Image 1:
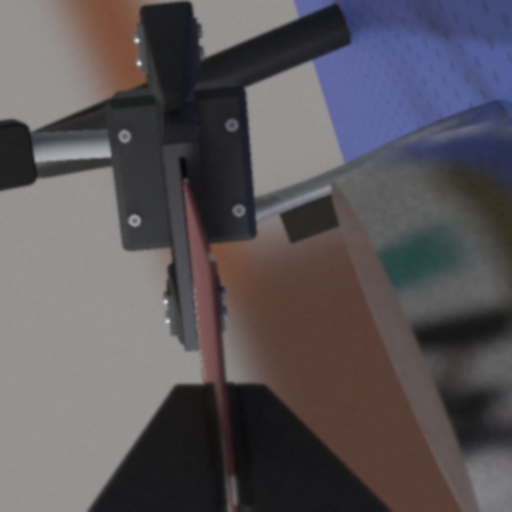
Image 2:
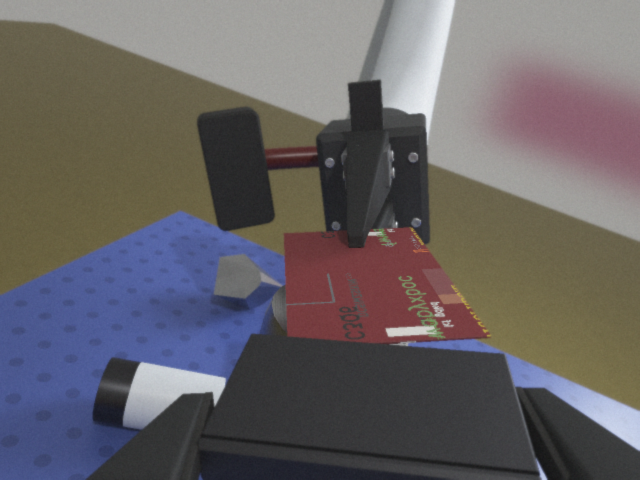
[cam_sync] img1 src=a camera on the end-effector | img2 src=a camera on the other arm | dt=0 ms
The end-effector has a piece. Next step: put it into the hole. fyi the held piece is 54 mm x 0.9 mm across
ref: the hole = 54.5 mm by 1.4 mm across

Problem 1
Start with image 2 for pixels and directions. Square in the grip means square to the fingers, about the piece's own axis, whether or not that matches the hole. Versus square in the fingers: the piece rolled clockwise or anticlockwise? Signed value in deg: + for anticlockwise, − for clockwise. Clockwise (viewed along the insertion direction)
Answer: 5.2
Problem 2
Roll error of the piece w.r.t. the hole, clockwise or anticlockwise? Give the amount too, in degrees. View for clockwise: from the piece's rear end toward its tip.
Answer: Clockwise, 0.5 degrees
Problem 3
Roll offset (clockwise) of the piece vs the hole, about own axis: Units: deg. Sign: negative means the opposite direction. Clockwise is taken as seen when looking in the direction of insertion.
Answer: 0.5
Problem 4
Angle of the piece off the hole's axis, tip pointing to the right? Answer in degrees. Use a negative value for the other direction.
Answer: 13.4
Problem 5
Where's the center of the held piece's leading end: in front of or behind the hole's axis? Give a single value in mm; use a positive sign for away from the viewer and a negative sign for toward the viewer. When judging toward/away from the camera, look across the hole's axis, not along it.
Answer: -0.2
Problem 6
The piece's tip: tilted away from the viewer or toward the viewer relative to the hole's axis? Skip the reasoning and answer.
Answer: Toward
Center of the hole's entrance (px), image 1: (192, 253)
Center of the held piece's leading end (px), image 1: (194, 280)
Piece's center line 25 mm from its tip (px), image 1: (200, 312)
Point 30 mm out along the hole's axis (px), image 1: (197, 315)
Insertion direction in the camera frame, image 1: [0.01, -0.38, 0.92]
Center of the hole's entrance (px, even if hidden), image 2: (373, 358)
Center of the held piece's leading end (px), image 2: (390, 343)
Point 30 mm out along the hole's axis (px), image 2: (379, 299)
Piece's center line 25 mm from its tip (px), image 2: (374, 298)
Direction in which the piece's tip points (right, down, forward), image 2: [0.08, 0.36, -0.93]
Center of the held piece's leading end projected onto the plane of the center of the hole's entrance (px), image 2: (390, 359)
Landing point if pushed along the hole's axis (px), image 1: (193, 267)
